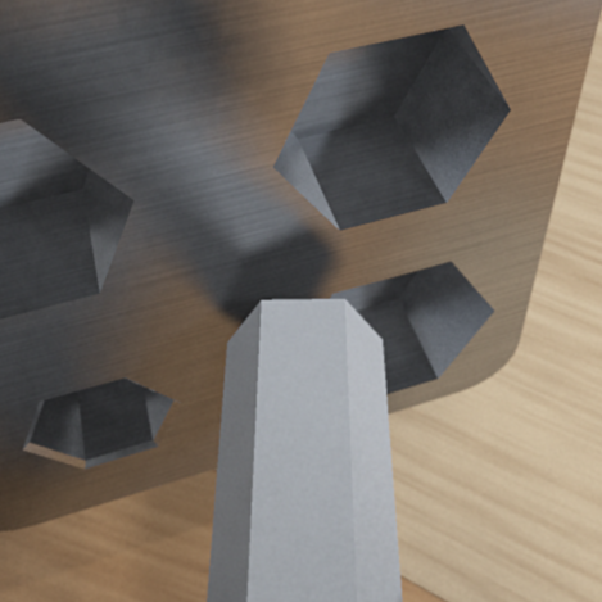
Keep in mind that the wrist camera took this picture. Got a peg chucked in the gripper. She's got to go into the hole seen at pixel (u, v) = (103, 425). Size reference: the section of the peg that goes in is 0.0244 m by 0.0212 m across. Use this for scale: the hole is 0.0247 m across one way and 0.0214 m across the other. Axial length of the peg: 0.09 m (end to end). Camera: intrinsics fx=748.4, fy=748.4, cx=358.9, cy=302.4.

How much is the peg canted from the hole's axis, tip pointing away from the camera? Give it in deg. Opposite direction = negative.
-1
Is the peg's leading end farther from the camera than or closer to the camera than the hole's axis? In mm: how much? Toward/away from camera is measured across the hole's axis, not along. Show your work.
Tip at (305, 341), hole at (103, 425)
Gap along the axis ≈ 6.6 mm
Pushed straight in, it lands at (293, 310)
Its miss has a component of 64.4 px closer to the camera
Scale that way ≈ 3.51 px/mm
Offset = 64.4 / 3.51 = 18.3 mm
Answer: Closer, 18.3 mm
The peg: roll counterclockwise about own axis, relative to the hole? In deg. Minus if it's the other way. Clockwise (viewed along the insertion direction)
-3
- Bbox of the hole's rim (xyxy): [31, 384, 172, 463]
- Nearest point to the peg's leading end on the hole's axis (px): (108, 458)
